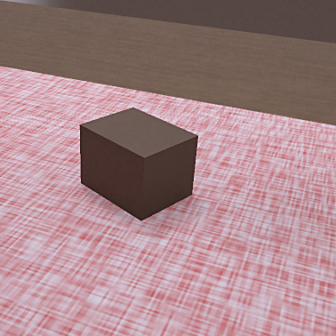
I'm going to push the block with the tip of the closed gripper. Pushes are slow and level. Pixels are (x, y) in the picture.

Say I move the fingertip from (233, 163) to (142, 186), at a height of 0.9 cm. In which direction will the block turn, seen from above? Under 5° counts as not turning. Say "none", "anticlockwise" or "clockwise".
clockwise
